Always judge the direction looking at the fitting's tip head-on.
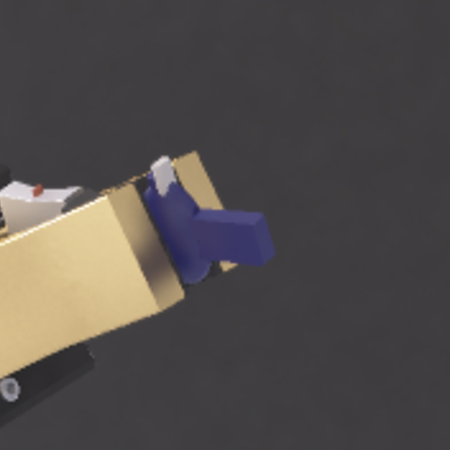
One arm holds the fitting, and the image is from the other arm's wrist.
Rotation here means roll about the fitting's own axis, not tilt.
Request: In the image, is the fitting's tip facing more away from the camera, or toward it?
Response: toward
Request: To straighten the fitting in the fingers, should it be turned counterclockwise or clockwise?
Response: clockwise
